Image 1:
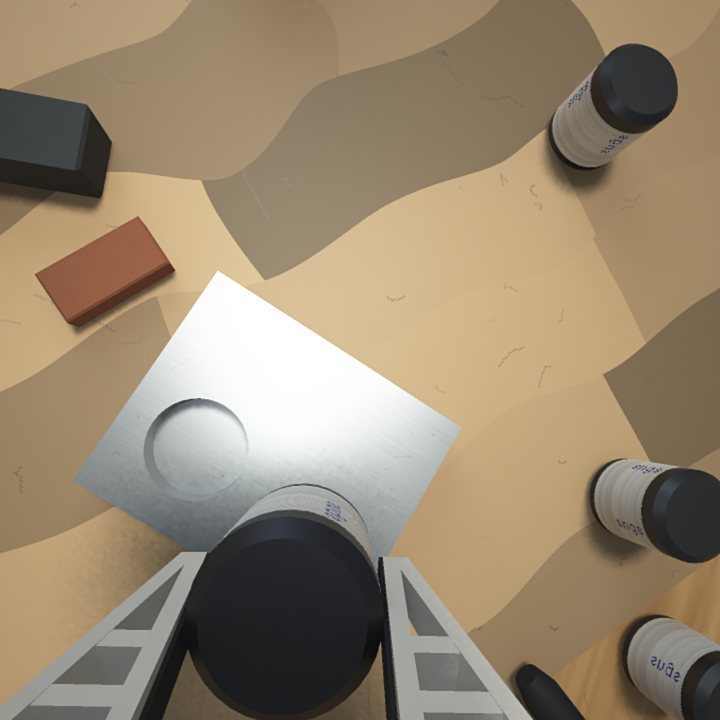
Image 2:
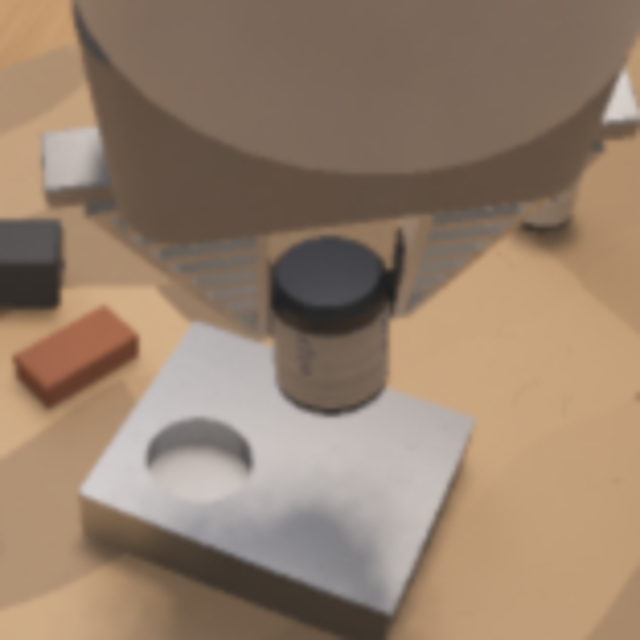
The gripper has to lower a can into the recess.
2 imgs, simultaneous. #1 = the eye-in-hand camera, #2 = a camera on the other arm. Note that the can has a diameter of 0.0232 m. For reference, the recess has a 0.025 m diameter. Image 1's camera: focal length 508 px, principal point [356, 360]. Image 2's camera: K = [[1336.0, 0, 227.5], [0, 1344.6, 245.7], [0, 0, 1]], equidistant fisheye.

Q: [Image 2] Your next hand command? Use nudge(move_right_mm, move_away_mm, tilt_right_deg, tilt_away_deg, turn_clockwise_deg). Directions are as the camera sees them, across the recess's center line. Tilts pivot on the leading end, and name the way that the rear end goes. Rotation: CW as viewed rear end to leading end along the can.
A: nudge(-27.2, 8.6, 6, 1, 0)
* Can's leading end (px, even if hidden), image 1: [303, 550]
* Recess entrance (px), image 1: [196, 449]
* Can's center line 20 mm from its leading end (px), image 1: [292, 591]
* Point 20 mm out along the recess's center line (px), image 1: [180, 457]
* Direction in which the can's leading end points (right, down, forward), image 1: [-0.03, 0.09, 1.00]
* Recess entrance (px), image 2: [199, 458]
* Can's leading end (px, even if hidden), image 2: [332, 379]
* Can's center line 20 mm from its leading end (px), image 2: [329, 309]
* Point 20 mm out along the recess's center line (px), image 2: [201, 400]
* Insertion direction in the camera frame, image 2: [-0.04, 0.74, 0.67]
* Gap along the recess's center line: 0.040 m
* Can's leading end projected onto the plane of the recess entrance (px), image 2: [315, 497]
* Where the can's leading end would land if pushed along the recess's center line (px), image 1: [297, 505]
